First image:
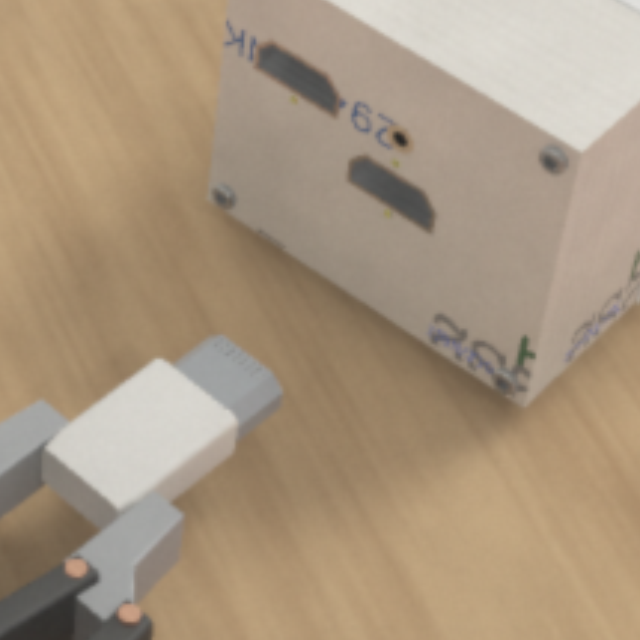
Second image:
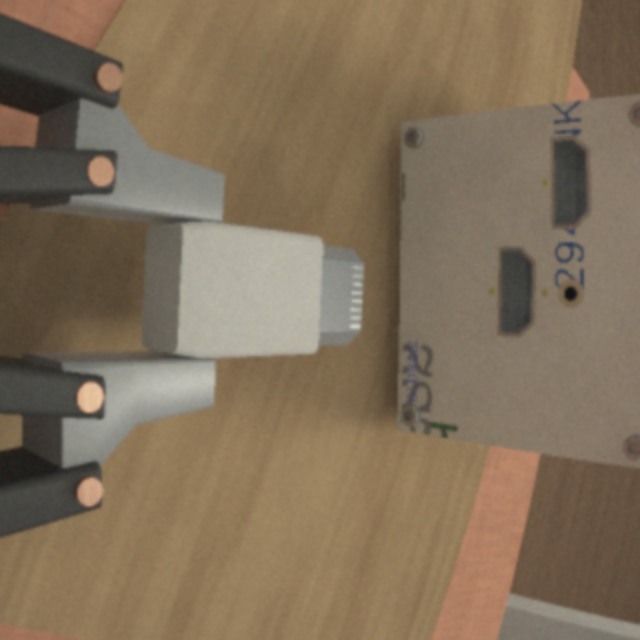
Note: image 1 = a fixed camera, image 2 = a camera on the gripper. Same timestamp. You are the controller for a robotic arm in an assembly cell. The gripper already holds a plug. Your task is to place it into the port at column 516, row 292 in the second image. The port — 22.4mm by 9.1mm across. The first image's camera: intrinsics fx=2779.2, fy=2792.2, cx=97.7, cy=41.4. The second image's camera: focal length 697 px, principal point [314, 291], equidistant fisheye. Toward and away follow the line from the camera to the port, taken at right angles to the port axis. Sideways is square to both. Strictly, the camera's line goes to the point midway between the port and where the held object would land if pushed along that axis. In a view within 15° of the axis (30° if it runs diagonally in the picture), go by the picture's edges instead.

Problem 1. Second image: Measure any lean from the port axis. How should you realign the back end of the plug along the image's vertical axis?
Tilt it down
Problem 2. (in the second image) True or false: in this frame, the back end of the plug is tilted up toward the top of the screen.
True
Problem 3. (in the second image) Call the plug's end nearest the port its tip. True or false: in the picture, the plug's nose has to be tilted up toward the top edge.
True
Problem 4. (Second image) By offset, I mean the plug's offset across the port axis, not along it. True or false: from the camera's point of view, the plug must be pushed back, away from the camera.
False
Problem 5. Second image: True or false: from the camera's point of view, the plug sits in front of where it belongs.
False
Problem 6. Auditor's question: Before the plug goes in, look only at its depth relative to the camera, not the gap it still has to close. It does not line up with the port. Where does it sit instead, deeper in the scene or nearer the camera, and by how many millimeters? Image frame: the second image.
Deeper in the scene, 18.1 mm
